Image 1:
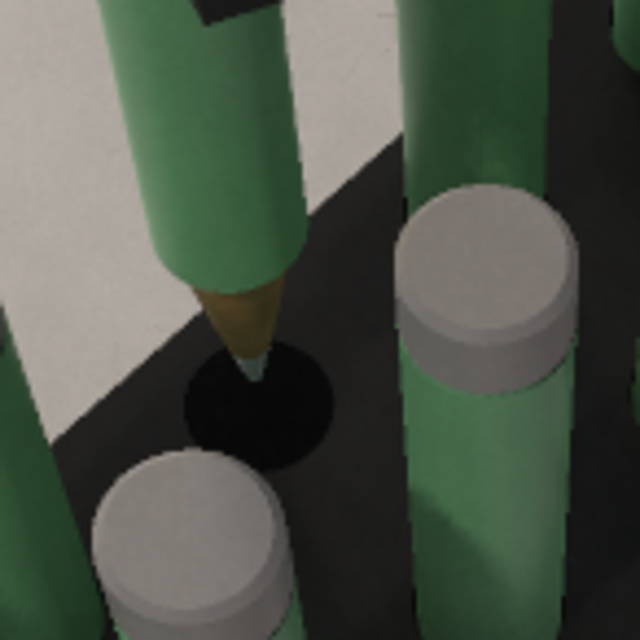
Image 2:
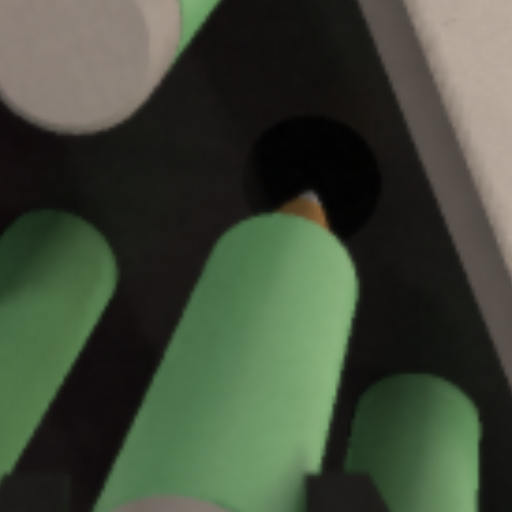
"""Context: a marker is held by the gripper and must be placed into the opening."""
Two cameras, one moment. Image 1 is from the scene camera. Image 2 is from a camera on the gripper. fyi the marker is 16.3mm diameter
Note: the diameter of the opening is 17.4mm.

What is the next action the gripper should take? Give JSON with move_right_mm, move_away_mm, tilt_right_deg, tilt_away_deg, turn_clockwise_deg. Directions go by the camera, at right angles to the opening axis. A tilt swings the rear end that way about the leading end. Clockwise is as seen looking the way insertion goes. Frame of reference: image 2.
{"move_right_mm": -0.4, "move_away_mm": 0.0, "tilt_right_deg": 0, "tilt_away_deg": 0, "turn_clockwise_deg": 0}
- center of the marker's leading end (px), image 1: (254, 375)
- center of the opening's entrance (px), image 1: (259, 405)
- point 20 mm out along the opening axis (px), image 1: (243, 315)
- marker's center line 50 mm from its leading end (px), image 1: (209, 114)
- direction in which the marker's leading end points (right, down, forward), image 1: [-0.03, 0.35, 0.94]
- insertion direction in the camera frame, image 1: [-0.03, 0.35, 0.94]
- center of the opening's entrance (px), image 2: (311, 181)
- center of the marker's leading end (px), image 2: (309, 198)
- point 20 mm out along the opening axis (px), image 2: (294, 233)
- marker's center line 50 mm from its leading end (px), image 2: (257, 354)
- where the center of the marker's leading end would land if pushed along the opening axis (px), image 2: (314, 183)
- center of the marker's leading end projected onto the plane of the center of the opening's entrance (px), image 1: (259, 402)

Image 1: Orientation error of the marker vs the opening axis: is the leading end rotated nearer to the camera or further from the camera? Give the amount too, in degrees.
0°
